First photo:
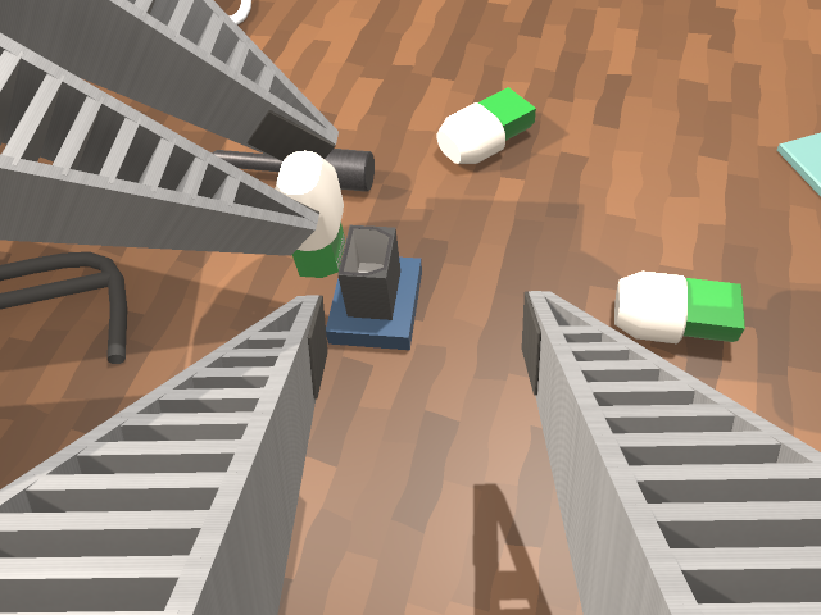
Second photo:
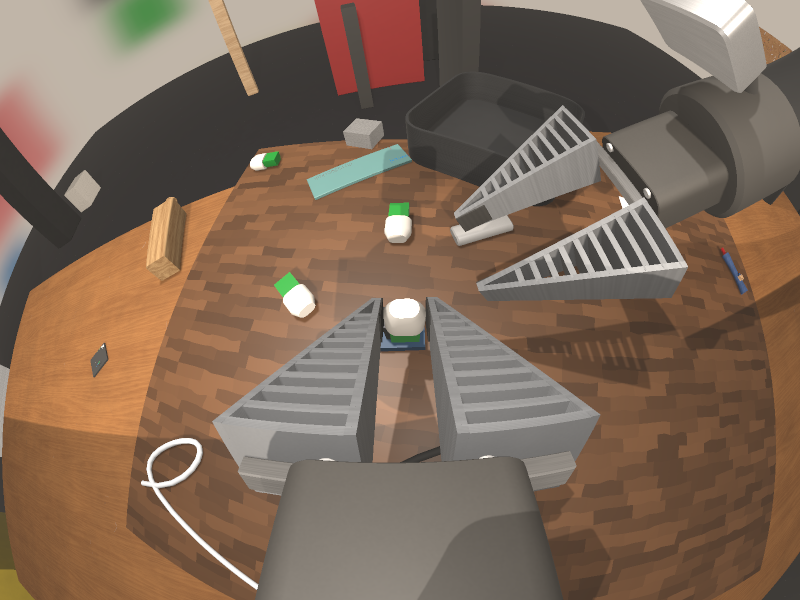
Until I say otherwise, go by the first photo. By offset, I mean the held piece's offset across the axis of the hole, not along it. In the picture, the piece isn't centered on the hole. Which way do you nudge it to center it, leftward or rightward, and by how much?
Rightward, 12 mm

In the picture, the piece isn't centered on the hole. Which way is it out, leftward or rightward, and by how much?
Leftward, 12 mm

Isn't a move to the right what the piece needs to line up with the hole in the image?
Yes

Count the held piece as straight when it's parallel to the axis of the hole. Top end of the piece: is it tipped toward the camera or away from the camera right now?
toward
